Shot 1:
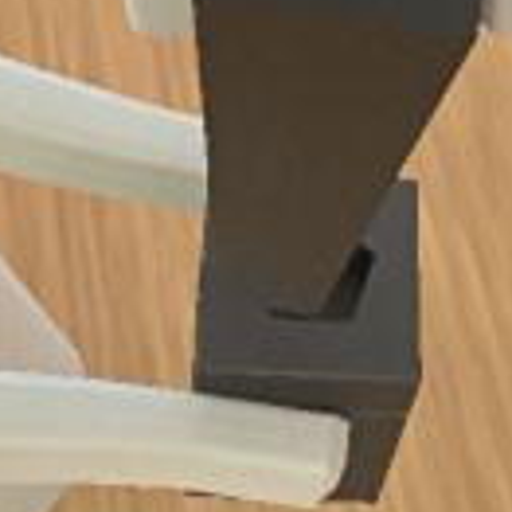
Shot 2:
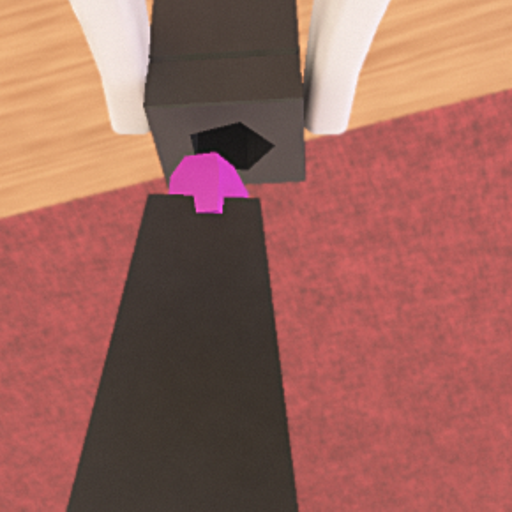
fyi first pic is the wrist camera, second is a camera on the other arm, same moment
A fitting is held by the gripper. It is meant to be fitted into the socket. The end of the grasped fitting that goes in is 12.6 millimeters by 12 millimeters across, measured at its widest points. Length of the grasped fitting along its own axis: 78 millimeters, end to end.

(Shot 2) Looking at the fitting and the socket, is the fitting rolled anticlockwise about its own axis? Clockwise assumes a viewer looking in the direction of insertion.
No
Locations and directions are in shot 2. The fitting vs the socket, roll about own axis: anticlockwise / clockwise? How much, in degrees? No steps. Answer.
Clockwise, 7 deg
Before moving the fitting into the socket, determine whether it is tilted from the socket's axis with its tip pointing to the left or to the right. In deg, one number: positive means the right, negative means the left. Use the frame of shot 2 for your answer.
2
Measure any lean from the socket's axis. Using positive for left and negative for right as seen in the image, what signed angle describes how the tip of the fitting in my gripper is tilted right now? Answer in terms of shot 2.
-2°
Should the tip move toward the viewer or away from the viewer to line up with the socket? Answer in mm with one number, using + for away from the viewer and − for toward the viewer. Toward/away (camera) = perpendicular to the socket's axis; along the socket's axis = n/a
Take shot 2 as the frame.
4.5
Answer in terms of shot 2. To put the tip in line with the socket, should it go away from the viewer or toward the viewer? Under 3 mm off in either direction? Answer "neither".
Away
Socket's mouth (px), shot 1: (312, 270)
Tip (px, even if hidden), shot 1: (273, 267)
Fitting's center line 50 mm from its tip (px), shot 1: (322, 30)
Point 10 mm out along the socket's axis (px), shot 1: (321, 229)
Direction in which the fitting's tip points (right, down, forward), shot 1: [-0.12, 0.55, 0.83]
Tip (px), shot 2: (207, 166)
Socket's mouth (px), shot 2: (230, 148)
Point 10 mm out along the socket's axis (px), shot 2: (229, 199)
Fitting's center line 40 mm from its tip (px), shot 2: (190, 427)
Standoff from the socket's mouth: 6.7 mm
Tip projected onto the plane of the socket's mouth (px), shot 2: (208, 132)
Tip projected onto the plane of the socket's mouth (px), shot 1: (268, 293)
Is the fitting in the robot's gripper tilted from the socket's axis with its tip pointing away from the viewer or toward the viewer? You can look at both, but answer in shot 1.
Away
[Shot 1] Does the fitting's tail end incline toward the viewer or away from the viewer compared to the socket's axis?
Toward
